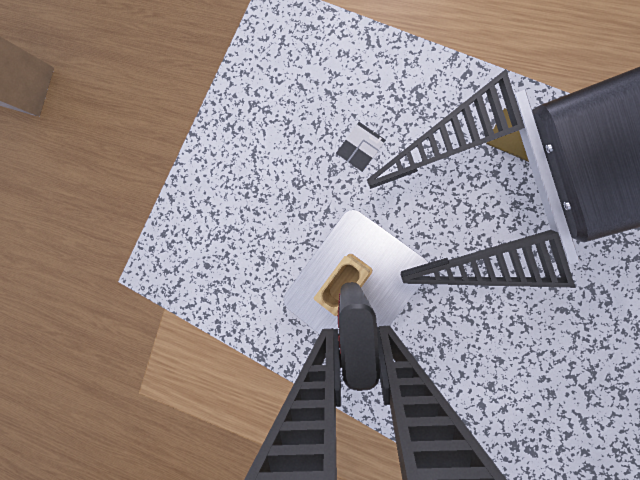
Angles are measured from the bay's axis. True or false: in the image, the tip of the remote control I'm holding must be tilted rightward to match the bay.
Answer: True
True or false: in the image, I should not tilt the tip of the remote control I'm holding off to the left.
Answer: True
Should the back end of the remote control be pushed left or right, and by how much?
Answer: Left, 6°
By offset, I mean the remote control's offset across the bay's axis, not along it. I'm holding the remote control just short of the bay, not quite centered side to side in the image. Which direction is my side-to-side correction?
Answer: Leftward.
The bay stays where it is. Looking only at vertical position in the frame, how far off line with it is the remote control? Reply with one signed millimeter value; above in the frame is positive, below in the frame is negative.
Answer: -12.7 mm
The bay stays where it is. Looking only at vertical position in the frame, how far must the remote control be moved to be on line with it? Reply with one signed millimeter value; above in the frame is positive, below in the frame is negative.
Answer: +12.7 mm
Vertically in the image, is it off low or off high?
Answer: Low
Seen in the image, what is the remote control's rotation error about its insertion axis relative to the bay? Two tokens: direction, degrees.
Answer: anticlockwise 40
